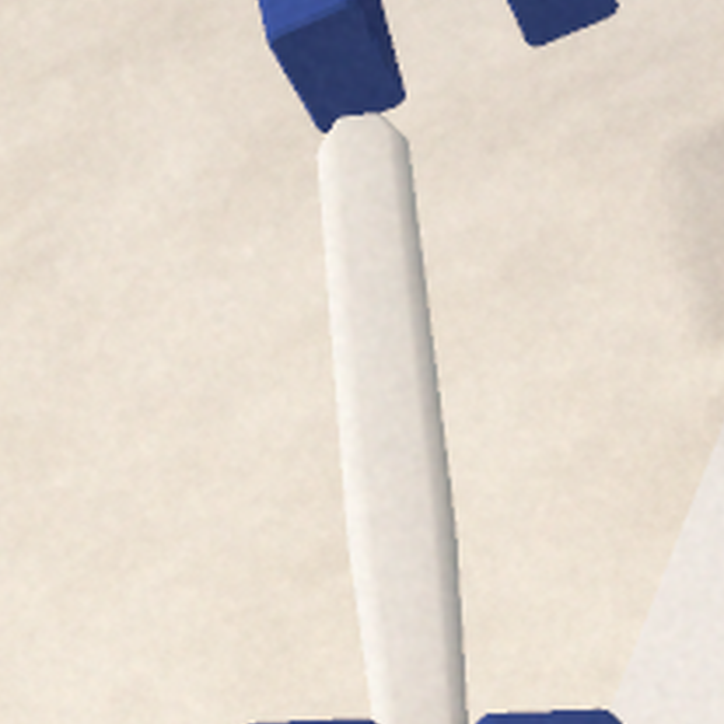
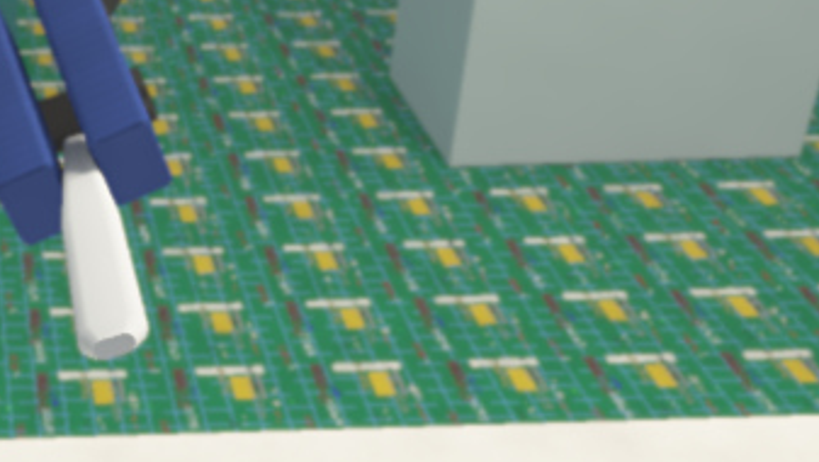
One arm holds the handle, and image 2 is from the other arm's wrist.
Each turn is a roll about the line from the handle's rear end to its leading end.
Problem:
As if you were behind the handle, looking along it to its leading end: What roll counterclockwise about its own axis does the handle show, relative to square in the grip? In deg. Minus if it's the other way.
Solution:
6
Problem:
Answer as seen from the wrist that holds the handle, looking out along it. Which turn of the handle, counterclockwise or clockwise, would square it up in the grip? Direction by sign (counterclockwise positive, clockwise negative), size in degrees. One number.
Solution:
-6
